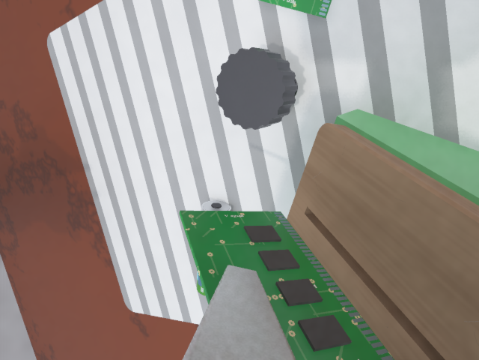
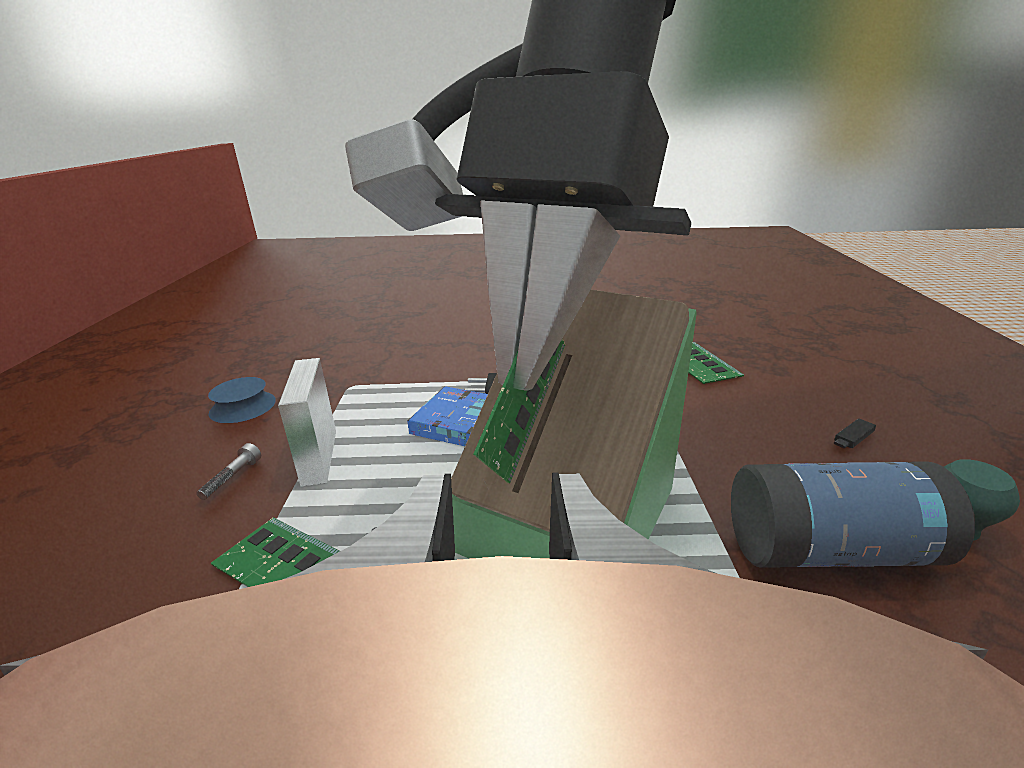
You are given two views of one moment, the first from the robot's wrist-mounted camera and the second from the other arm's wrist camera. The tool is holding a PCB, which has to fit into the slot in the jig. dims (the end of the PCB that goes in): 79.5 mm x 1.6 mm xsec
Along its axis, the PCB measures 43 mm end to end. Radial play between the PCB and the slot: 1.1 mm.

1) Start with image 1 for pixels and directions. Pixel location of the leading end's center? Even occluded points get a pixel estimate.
[332, 281]
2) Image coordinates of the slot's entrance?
[363, 276]
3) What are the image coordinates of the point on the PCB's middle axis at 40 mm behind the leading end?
[217, 293]
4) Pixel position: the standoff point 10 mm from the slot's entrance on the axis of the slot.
[341, 278]
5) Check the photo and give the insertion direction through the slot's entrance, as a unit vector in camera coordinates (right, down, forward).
[0.90, 0.05, 0.43]
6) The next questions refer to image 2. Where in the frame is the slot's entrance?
[543, 420]
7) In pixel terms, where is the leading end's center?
[537, 410]
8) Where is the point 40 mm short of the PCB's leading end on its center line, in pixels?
[512, 375]
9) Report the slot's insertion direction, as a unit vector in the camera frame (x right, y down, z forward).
[0.33, 0.43, 0.84]
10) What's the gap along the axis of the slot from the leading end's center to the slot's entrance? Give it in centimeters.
1.33 cm
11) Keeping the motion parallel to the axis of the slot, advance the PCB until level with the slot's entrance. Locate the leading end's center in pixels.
[544, 420]
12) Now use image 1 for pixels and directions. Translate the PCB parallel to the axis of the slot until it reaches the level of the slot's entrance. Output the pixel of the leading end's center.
[363, 278]
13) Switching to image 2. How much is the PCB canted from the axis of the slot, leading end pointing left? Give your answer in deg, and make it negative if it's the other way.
0
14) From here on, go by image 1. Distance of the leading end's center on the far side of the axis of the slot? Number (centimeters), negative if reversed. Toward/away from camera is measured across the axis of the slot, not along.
0.05
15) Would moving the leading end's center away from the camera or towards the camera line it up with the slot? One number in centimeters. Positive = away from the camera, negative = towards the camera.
-0.05
